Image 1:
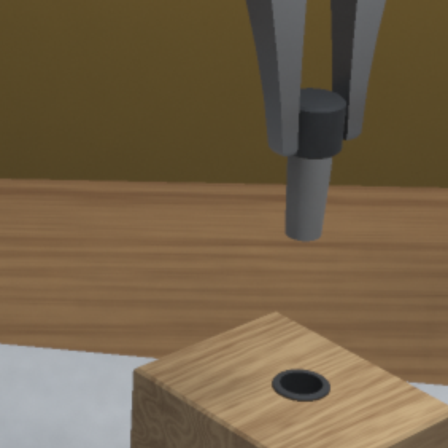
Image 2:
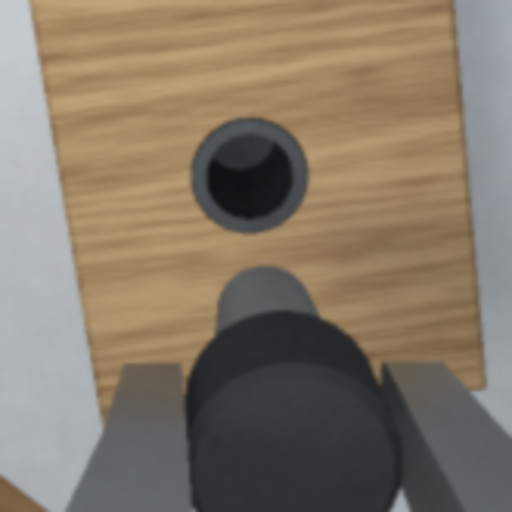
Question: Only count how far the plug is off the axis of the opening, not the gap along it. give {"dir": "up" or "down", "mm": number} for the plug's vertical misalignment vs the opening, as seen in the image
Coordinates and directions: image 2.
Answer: {"dir": "down", "mm": 6.6}
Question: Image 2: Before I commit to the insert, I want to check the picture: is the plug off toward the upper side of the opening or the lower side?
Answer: It's off toward the lower side in the picture.
